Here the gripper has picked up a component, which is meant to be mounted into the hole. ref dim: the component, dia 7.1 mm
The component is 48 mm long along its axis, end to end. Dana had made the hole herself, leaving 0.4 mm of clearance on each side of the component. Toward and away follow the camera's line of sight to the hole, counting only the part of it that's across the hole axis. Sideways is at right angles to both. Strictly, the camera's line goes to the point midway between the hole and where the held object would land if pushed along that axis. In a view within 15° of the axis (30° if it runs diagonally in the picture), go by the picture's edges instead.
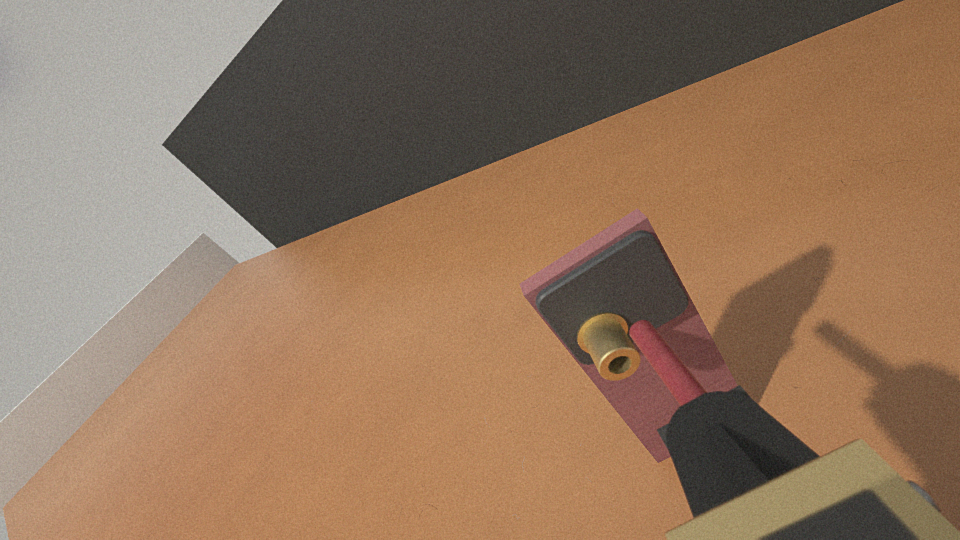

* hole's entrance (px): (619, 365)
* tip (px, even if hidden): (639, 328)
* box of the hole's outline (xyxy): [608, 355, 631, 374]
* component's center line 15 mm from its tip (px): (665, 361)
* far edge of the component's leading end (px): (643, 335)
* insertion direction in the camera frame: [-0.12, -0.50, 0.86]
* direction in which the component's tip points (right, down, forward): [-0.16, -0.48, 0.86]
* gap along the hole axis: 3 mm
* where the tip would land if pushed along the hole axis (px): (635, 321)
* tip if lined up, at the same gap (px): (624, 372)
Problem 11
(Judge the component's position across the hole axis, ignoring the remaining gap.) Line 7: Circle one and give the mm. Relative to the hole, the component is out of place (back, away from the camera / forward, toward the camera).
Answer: Forward, toward the camera, 13 mm
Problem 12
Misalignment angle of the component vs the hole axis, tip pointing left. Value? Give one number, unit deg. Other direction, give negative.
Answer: 2
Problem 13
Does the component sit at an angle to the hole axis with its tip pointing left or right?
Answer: left
